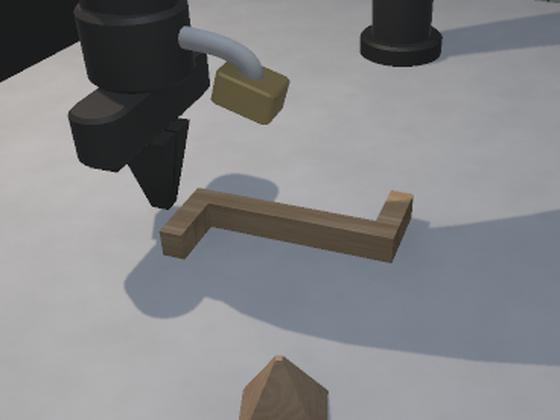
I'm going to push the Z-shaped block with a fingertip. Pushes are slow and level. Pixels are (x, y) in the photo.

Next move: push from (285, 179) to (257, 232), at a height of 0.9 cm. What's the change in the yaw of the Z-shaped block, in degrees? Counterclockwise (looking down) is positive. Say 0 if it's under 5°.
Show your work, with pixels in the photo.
In the photo, it goes mostly down.
The center of mass is at (290, 223).
The push's line passes left of the center of mass.
Pushing down, left of the center of mass, turns it counterclockwise.
Answer: 19
